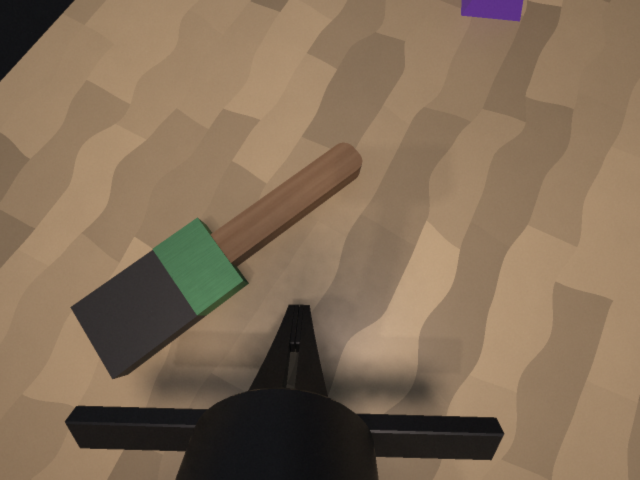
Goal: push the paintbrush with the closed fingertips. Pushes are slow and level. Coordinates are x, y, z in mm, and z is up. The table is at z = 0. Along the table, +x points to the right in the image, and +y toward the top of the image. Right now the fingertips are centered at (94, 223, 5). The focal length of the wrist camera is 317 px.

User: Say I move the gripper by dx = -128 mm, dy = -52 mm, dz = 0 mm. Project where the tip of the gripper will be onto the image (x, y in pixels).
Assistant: (11, 427)

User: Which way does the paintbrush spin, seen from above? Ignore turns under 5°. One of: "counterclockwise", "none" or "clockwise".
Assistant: none

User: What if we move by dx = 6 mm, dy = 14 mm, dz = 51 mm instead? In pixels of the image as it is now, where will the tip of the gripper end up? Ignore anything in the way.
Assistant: (307, 262)
